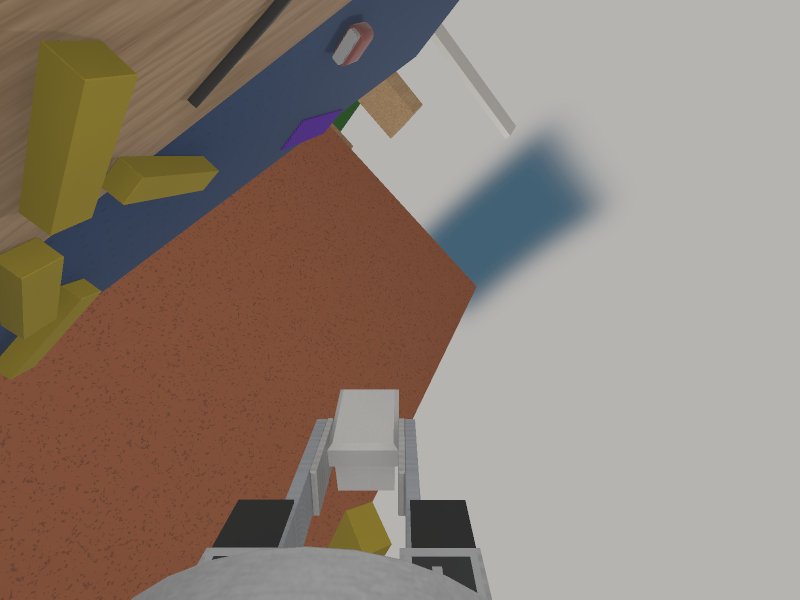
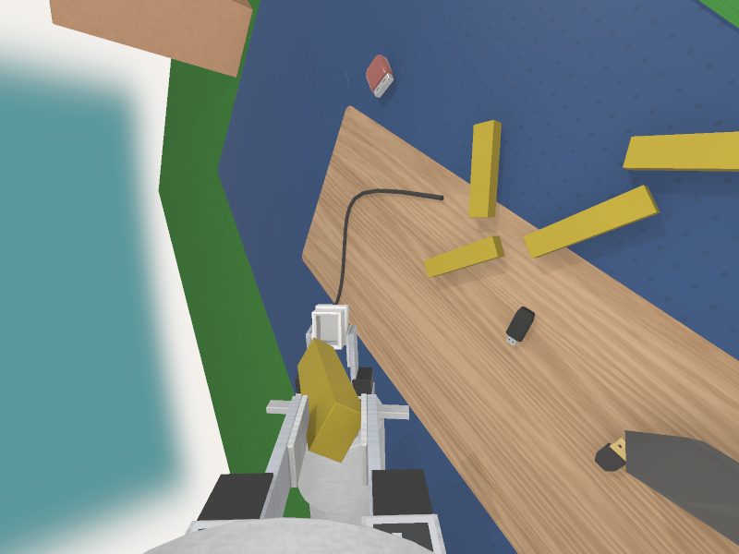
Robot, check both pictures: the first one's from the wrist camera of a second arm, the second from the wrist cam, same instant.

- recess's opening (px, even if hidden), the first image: [369, 459]
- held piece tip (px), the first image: [368, 526]
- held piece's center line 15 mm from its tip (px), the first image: [357, 546]
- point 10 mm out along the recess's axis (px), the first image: [370, 477]
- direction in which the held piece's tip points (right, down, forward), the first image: [0.35, -0.84, -0.41]
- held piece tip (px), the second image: [315, 355]
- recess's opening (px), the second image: [326, 330]
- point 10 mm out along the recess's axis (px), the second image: [322, 334]
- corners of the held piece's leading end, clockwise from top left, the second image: [313, 337], [333, 346], [317, 374], [297, 365]
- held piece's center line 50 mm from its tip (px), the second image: [327, 395]
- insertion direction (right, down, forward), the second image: [0.10, -0.08, 0.99]
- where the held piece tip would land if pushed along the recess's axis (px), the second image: [328, 340]
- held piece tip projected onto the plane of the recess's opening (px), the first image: [365, 475]
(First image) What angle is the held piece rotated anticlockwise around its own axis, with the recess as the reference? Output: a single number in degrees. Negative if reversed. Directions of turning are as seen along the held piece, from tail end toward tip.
-31.0
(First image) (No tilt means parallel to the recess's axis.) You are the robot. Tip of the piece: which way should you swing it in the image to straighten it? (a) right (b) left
b
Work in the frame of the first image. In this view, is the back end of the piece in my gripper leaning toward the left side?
Yes
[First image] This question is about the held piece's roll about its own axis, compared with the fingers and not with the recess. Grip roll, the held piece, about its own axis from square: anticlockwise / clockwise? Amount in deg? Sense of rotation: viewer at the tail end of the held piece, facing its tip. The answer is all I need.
clockwise, 31.6°
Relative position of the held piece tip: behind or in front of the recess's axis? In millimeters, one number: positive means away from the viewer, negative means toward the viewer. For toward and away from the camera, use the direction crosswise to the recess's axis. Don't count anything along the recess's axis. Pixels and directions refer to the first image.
-6
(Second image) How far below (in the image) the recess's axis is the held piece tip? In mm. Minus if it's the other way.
+7
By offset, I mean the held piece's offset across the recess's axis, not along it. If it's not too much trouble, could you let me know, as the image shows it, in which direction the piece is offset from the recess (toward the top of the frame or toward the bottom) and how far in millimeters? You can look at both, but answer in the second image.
Toward the bottom of the frame, 7 mm
